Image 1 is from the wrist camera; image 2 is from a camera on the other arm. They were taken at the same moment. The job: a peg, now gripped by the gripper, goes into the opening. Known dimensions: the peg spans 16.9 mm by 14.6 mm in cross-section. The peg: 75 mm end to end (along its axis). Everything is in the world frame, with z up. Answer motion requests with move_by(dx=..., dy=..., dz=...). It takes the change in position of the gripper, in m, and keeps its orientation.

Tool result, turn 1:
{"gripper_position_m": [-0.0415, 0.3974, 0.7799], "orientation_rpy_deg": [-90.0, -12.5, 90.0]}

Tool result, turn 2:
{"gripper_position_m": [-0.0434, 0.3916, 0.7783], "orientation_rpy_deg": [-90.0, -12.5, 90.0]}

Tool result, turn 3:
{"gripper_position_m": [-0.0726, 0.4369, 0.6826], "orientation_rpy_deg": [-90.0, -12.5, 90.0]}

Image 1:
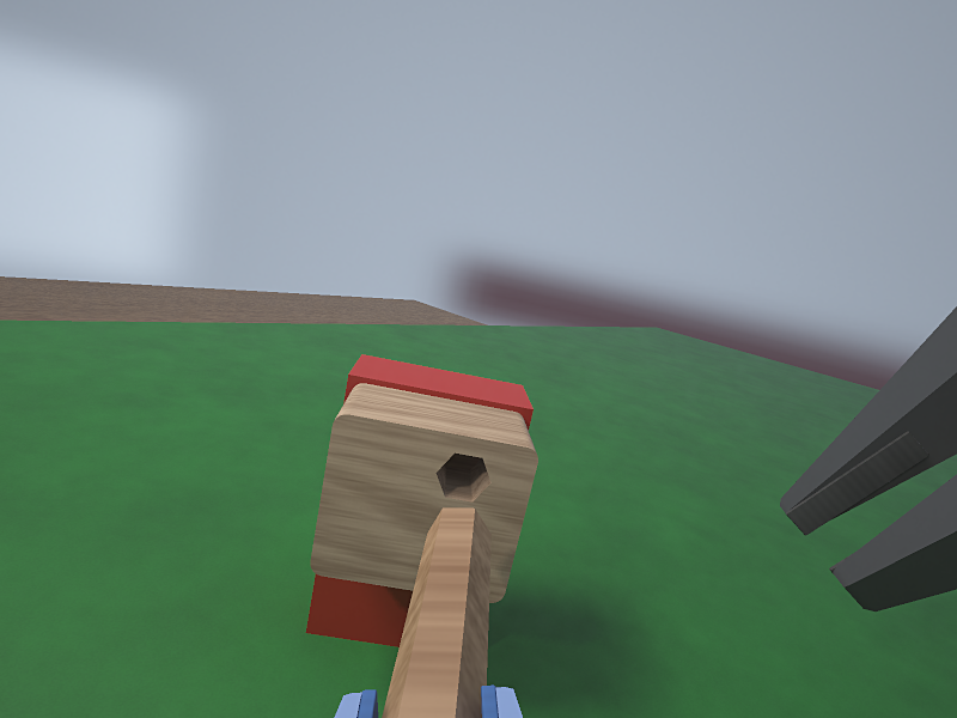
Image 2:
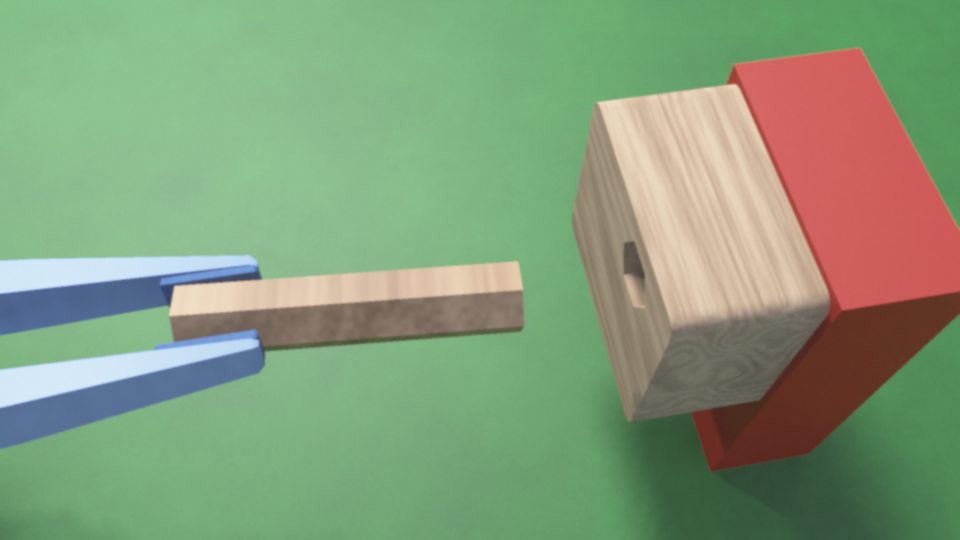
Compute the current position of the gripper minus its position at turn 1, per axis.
[-0.0311, 0.0395, -0.0973]
